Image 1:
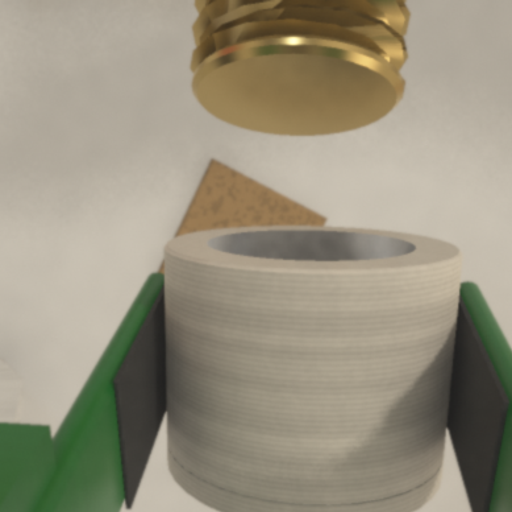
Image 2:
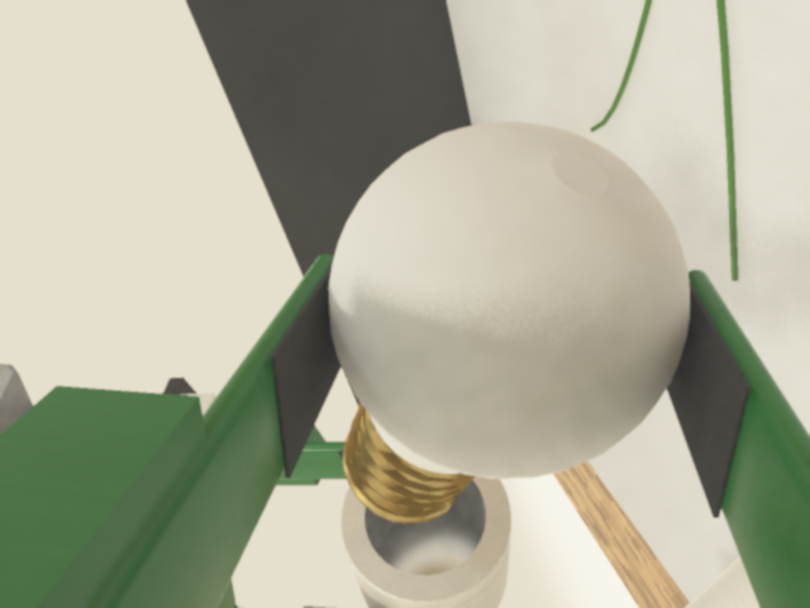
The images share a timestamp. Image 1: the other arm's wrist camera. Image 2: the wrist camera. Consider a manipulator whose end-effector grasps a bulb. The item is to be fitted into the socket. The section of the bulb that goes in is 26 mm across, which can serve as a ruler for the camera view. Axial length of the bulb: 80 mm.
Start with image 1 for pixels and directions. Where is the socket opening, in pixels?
[309, 243]
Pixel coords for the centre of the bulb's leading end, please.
[295, 100]
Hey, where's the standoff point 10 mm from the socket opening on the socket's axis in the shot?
[312, 164]
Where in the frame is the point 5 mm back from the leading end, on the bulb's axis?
[297, 60]
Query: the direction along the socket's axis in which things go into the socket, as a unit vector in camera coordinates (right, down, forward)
[0.00, 0.97, 0.25]
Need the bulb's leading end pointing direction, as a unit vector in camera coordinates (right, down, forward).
[-0.07, 0.99, -0.09]
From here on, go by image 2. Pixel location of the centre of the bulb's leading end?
[402, 463]
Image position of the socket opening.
[424, 513]
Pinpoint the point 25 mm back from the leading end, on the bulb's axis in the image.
[438, 405]
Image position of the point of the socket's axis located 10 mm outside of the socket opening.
[421, 492]
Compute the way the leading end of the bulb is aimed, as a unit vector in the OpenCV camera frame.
[-0.25, 0.59, 0.76]
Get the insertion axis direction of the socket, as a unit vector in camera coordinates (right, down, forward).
[0.09, 0.66, 0.74]
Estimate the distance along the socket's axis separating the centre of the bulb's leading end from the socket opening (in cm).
1.8
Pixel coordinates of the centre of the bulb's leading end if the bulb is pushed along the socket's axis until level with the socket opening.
[409, 502]
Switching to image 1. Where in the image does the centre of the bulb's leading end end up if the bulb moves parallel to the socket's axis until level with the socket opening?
[290, 247]
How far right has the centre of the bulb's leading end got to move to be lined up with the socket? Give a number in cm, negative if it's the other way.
0.2
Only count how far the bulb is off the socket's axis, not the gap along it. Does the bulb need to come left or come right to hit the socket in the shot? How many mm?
Right, 2 mm
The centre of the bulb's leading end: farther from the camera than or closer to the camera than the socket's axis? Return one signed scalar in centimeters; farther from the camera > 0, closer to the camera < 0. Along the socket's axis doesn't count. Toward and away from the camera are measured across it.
-0.4
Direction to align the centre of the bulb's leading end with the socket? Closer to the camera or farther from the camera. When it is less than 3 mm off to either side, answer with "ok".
Farther
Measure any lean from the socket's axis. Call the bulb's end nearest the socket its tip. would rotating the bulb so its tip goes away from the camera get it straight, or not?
yes
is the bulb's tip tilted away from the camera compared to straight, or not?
no
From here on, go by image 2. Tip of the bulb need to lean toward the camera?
Yes
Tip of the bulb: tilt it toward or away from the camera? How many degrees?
Toward, 7°
